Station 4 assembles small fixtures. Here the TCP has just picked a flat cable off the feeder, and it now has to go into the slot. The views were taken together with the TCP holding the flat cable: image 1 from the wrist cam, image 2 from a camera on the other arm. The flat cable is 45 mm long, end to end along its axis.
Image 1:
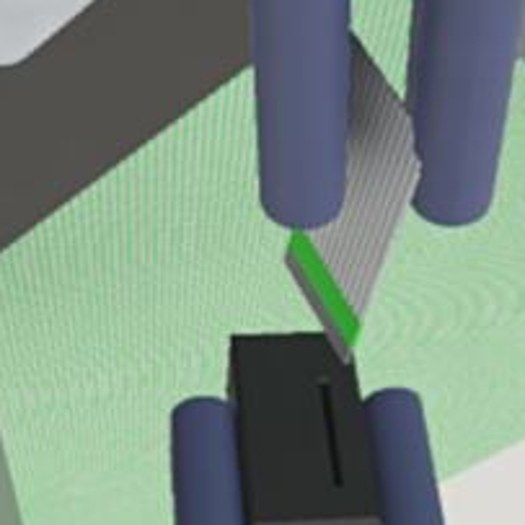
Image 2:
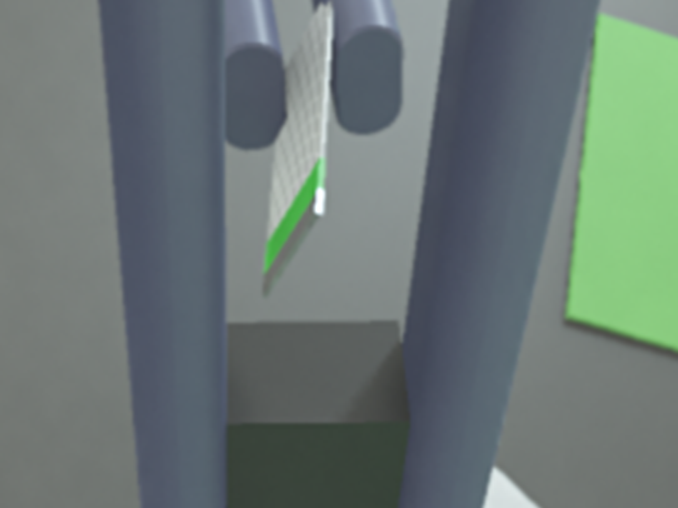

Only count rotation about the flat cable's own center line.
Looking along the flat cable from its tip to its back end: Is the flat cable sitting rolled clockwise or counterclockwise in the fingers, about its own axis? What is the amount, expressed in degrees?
clockwise, 27°
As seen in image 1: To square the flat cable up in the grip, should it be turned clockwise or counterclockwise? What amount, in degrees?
clockwise, 27°
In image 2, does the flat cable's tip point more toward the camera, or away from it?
toward
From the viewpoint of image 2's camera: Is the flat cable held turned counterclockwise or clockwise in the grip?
clockwise
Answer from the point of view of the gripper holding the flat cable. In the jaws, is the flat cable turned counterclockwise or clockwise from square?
counterclockwise
